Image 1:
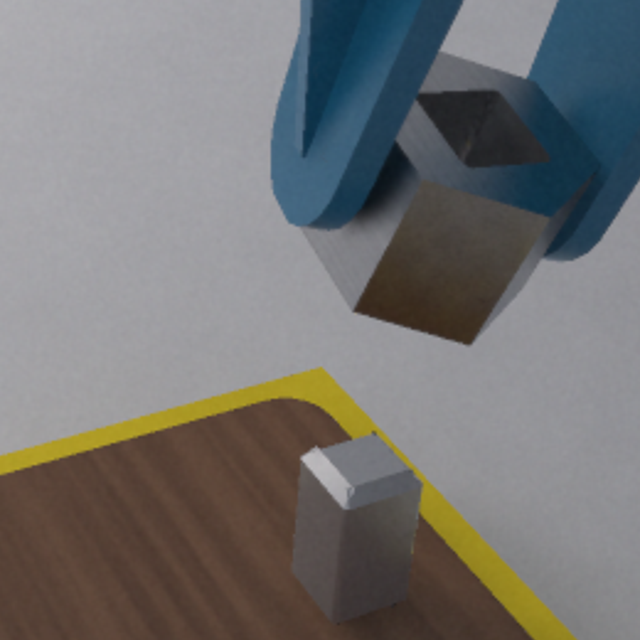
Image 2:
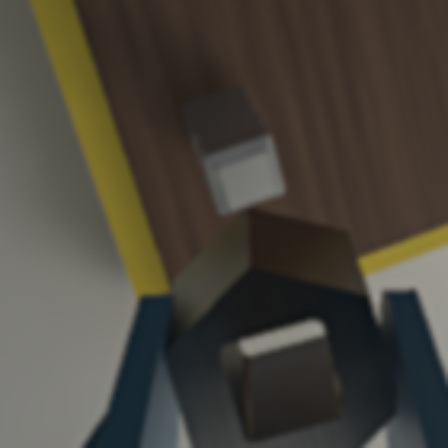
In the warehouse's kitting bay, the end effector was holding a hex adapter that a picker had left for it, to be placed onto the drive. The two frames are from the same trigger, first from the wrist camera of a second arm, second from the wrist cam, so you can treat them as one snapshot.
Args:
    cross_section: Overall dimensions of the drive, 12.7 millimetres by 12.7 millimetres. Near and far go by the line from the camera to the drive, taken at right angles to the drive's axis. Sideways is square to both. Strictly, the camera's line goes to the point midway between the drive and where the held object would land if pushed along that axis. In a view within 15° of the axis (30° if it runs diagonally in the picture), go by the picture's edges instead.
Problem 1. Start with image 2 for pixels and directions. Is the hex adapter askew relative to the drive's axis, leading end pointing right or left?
Right
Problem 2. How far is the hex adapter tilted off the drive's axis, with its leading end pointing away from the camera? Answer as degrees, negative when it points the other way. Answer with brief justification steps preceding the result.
Leading end at (275, 303)
20 mm back along its center line: (282, 373)
If it were straight, that would be at (317, 404)
The difference has a component of 36.2 px towards the camera
At about 6.02 px/mm, that's 36.2 / 6.02 = 6.0 mm
Its tail end leans asin(6.0 / 20) = 17° that way, so its leading end points away from the camera
Final answer: 17
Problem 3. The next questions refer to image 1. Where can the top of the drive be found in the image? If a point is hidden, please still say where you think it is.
(362, 459)
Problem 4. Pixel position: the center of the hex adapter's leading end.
(409, 258)
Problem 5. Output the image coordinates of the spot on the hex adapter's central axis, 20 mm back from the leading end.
(475, 140)
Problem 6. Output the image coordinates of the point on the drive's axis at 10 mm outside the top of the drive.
(369, 401)
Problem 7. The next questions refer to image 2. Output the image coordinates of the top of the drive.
(247, 181)
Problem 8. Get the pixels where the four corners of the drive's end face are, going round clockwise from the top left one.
(212, 166), (268, 146), (281, 195), (226, 215)
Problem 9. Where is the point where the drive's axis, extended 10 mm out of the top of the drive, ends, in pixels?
(262, 212)
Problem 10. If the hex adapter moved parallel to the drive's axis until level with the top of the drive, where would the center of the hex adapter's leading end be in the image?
(227, 190)
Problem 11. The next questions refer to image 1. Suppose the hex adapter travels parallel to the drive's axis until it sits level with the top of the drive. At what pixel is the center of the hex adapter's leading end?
(385, 450)
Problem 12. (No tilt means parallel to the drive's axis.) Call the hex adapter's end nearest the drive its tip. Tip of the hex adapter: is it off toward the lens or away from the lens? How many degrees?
Away from the lens, 8°
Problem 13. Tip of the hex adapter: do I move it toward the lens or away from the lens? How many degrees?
Toward the lens, 8°
